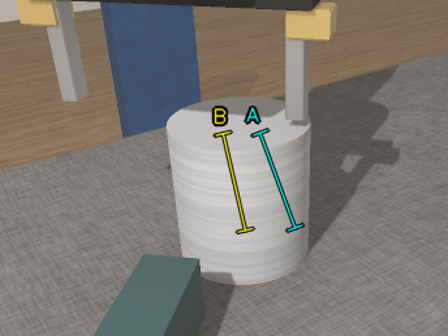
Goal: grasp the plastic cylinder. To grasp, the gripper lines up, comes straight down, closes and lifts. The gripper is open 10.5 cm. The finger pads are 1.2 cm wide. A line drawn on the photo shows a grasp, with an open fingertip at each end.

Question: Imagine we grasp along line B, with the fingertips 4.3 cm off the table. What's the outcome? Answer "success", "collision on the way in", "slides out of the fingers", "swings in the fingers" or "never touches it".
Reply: success
